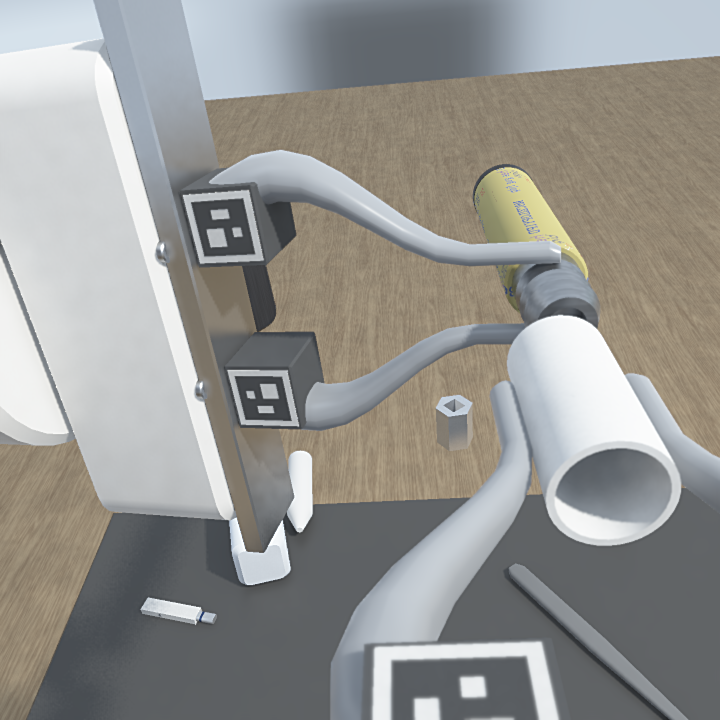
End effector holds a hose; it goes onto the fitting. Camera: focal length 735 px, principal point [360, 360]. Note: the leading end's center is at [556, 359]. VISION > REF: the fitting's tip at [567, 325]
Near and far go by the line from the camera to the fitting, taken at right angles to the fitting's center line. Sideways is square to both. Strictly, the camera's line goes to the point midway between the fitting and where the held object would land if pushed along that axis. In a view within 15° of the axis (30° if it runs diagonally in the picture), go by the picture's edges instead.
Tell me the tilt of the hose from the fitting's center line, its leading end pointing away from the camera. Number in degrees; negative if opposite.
0

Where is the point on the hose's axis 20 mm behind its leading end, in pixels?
[581, 420]

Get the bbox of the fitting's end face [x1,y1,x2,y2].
[536, 297, 598, 352]

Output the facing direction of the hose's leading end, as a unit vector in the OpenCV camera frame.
[0.04, -0.47, 0.88]

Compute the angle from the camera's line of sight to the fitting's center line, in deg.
28

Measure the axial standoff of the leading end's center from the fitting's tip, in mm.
10

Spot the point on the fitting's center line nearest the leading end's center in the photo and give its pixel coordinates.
[578, 349]

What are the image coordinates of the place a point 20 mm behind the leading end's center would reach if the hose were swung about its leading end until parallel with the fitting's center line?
[581, 420]

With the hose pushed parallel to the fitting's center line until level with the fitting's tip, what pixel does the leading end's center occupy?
[546, 335]

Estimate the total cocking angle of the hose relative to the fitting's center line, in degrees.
0
